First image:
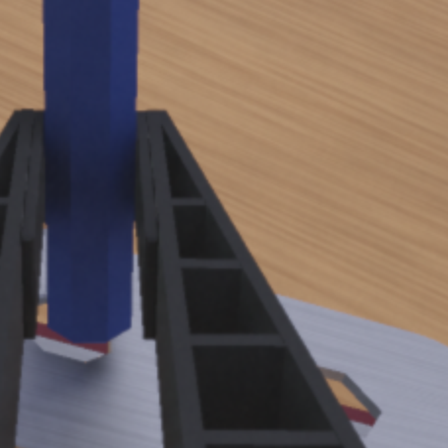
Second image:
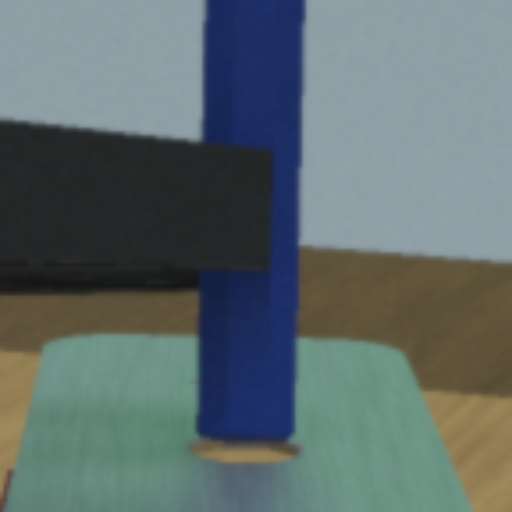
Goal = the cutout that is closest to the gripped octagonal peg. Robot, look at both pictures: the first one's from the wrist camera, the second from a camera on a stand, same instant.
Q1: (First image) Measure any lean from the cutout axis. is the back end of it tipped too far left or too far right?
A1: left

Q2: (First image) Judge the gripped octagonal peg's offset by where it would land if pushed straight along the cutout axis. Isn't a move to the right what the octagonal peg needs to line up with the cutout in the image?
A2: No

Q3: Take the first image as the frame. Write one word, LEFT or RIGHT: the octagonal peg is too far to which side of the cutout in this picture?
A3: RIGHT

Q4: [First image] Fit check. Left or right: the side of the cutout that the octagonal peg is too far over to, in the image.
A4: Right
